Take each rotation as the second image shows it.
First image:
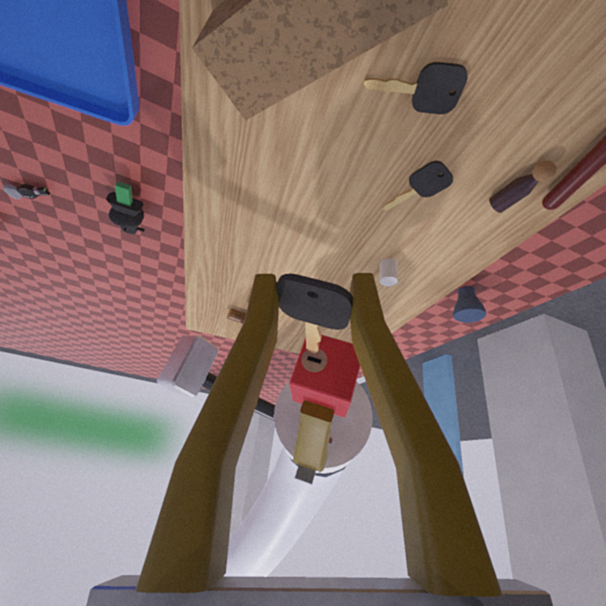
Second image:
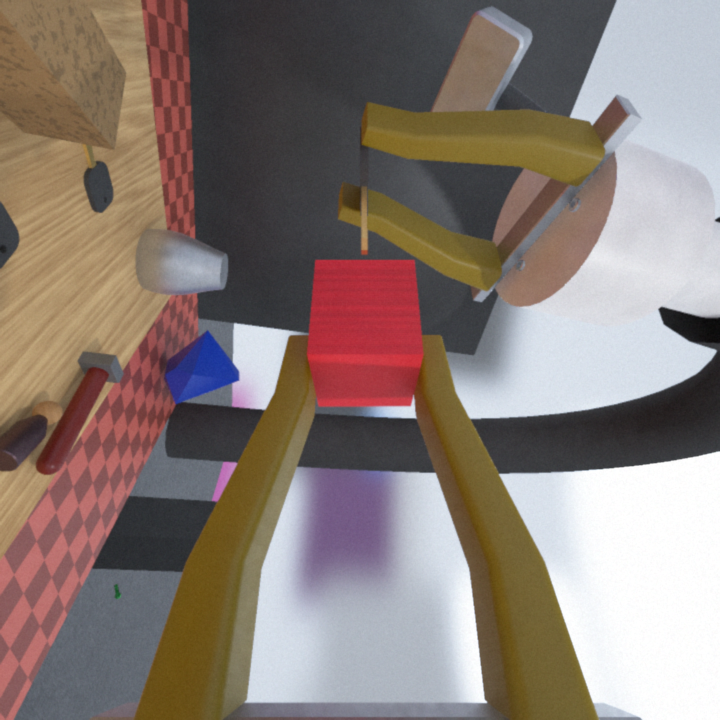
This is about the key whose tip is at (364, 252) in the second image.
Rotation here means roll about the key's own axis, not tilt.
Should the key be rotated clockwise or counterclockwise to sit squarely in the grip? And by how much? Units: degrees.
18° clockwise

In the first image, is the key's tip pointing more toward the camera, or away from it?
Away

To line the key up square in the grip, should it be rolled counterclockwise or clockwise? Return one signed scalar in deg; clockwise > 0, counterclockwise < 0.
18
